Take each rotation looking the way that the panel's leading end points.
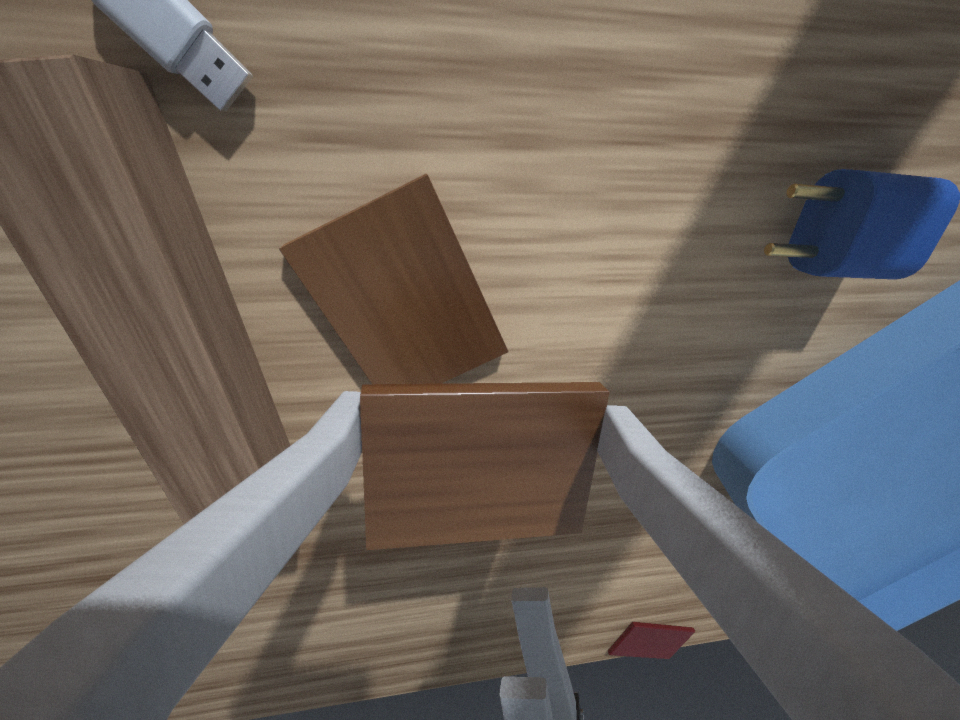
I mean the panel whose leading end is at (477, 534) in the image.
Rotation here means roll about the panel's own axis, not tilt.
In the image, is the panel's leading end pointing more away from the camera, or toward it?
away
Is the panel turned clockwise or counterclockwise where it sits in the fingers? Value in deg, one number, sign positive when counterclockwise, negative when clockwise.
9
